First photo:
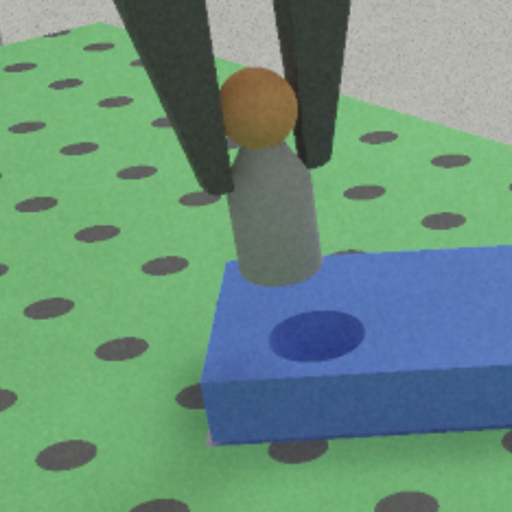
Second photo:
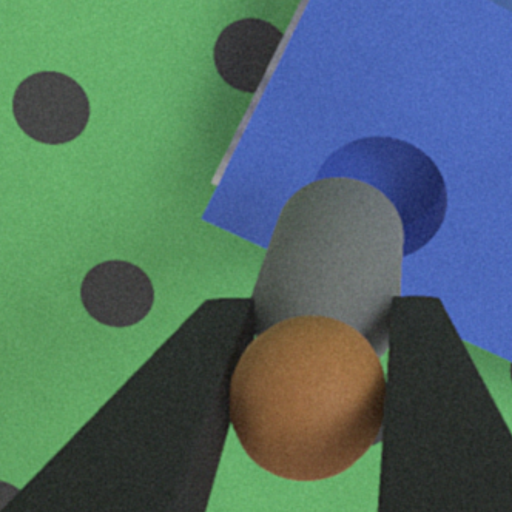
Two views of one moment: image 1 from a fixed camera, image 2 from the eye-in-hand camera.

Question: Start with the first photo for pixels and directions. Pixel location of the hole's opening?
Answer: (316, 335)
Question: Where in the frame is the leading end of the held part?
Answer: (281, 267)
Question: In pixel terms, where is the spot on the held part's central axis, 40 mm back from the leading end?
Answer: (256, 102)
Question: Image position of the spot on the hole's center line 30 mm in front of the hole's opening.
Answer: (300, 222)
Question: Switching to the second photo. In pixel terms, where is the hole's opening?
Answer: (379, 199)
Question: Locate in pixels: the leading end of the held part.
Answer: (339, 234)
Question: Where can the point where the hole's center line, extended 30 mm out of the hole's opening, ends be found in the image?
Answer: (369, 290)
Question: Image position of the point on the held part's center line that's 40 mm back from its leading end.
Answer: (307, 404)
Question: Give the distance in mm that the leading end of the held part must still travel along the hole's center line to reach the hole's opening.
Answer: 19 mm
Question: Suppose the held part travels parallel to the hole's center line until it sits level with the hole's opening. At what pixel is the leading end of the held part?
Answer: (349, 183)
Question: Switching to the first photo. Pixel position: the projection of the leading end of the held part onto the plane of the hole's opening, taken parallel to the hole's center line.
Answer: (292, 336)
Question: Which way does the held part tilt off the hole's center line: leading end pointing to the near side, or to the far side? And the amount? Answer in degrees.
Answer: 0°
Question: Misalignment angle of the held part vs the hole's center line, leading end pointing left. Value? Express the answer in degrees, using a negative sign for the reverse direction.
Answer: 0
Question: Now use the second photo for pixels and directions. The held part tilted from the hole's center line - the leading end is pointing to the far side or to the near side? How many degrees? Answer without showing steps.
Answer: 0°
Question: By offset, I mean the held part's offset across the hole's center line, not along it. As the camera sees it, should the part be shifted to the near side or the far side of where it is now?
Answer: the far side
